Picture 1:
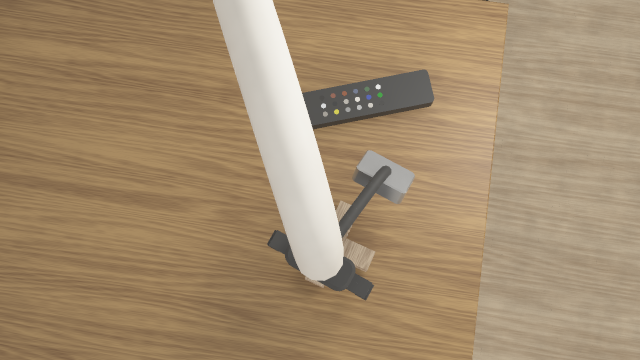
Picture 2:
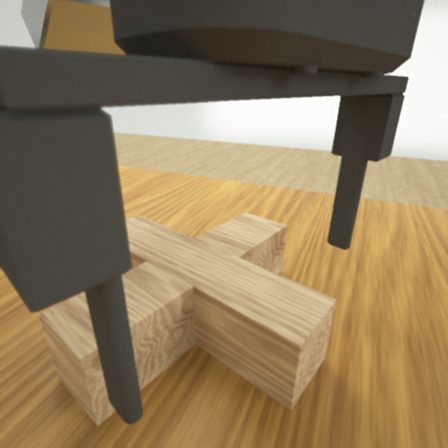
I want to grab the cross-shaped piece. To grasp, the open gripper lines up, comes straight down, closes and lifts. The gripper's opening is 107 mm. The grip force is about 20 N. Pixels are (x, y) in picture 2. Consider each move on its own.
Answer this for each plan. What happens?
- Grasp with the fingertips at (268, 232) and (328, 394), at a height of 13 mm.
It slips out as the fingers close.
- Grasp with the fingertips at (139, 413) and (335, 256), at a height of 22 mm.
It's held firmly, and lifts cleanly.
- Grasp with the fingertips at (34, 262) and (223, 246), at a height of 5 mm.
It slips out as the fingers close.
